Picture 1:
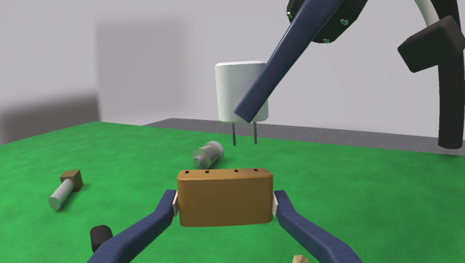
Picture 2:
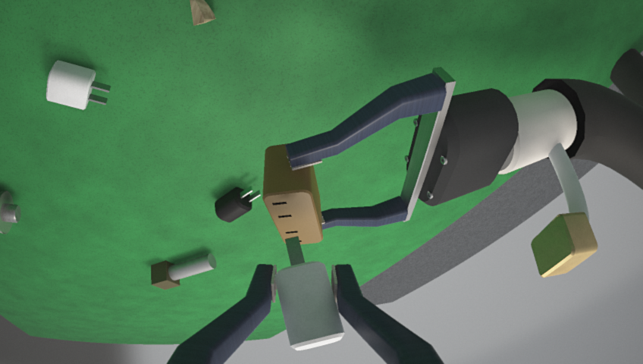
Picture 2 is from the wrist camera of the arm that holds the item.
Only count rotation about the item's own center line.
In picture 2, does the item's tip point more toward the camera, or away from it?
away

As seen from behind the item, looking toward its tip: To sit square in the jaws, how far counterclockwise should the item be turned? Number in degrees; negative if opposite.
-2.8
